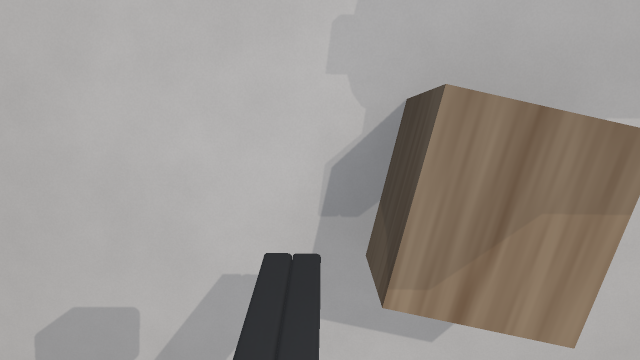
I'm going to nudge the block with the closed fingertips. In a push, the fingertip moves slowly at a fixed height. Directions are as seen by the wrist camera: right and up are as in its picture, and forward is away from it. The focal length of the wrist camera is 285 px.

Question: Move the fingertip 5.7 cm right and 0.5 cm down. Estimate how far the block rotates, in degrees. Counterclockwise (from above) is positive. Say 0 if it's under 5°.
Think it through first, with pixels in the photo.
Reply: The push goes from (293, 275) to (470, 291).
In the photo, it goes mostly right.
The center of mass is at (480, 208). Projected to the push's height, it's at (499, 218).
The push's line passes below the center of mass.
Pushing right, below the center of mass, turns it counterclockwise.
Answer: 34

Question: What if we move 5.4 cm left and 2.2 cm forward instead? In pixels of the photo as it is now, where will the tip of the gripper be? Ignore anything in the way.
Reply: (165, 257)

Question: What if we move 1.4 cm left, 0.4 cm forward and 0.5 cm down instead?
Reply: (254, 286)
